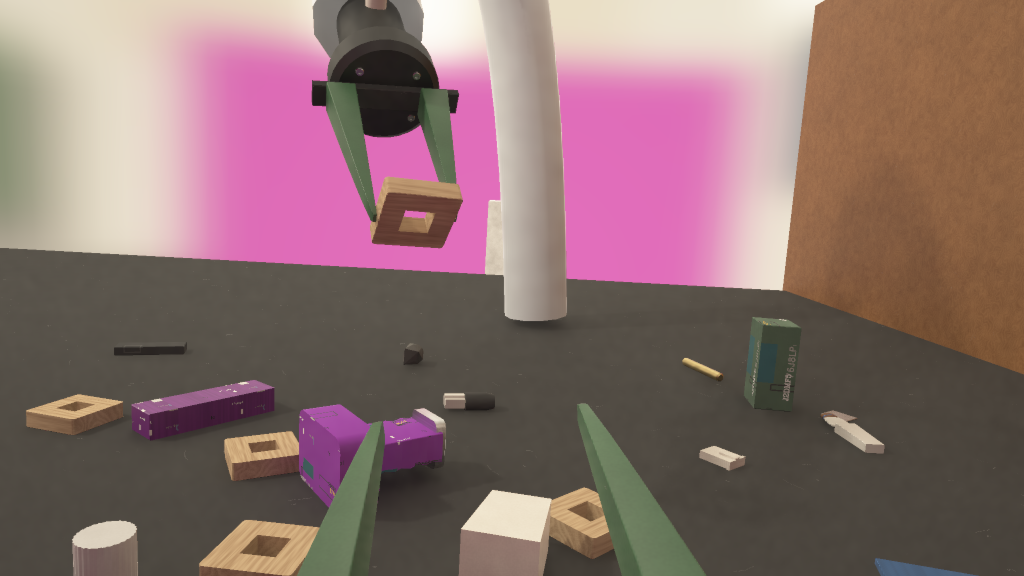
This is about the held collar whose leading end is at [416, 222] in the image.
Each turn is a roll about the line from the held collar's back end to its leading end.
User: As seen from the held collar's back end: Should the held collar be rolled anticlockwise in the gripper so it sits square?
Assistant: No
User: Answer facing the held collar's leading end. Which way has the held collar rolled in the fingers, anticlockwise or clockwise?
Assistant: Clockwise
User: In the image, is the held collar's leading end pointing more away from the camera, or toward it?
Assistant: Toward
